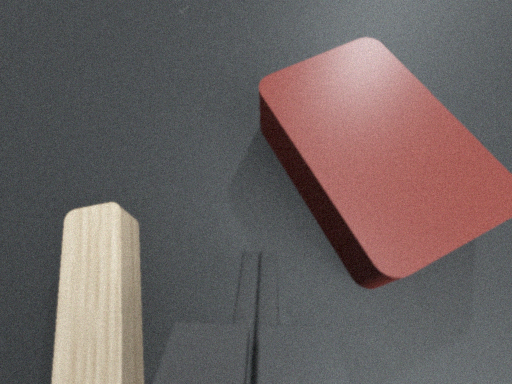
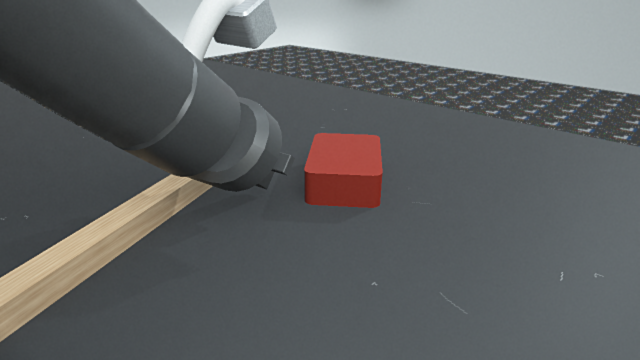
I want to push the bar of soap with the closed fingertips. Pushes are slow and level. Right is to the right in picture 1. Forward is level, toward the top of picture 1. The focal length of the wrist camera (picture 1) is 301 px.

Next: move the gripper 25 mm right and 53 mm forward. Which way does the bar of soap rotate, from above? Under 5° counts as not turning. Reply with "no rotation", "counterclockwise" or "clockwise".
clockwise

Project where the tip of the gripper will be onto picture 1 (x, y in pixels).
(323, 136)

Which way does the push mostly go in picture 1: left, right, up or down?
up

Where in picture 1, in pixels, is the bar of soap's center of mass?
(367, 153)
